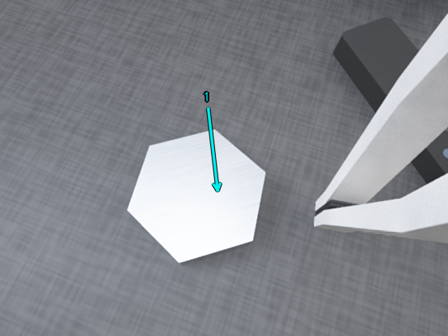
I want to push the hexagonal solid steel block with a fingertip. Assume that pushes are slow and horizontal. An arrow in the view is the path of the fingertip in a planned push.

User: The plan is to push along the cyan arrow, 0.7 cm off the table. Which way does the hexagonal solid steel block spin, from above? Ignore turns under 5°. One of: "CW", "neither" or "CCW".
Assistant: CW
